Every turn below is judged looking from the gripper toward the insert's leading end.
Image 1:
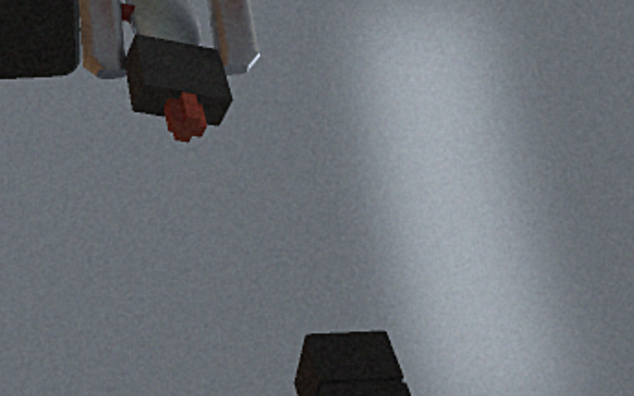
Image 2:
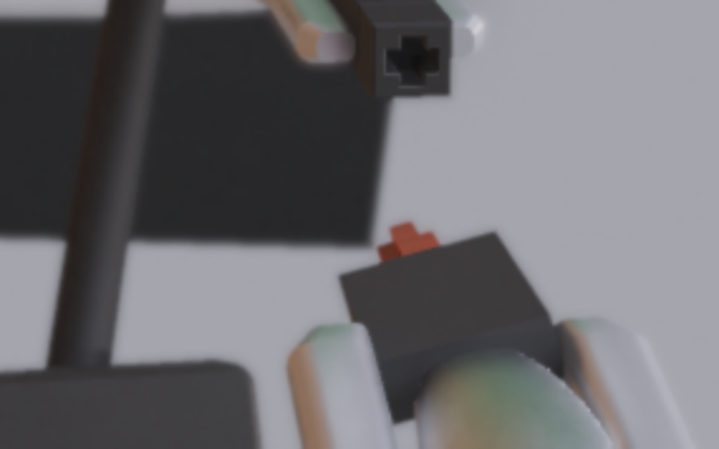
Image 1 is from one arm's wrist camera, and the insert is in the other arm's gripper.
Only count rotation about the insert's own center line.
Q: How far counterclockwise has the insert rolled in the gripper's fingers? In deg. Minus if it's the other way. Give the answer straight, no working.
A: +16
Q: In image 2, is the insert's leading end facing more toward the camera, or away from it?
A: away
